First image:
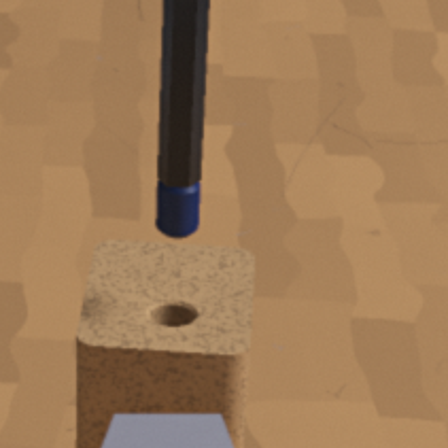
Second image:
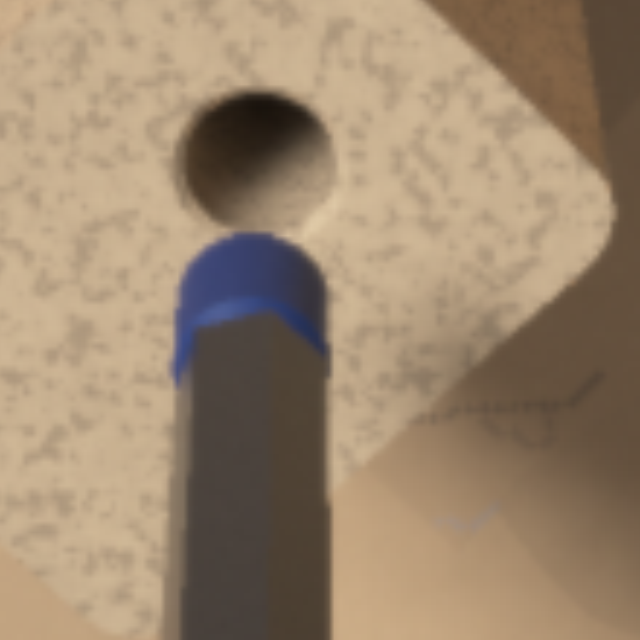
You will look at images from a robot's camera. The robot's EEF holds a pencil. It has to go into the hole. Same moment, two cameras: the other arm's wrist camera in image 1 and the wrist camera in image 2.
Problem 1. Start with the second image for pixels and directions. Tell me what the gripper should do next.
It's lined up and straight, so guide it straight in.
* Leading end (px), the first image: (176, 231)
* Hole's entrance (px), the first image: (172, 313)
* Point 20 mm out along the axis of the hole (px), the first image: (176, 208)
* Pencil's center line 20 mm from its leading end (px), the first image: (181, 119)
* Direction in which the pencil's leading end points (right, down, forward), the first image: [-0.03, 0.83, 0.56]
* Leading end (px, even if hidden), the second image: (253, 294)
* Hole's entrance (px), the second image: (260, 168)
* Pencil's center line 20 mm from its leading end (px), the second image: (248, 481)
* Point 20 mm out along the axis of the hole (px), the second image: (256, 332)
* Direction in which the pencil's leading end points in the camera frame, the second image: [0.02, -0.48, 0.88]
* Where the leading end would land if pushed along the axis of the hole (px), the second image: (256, 168)
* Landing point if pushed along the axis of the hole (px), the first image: (173, 312)
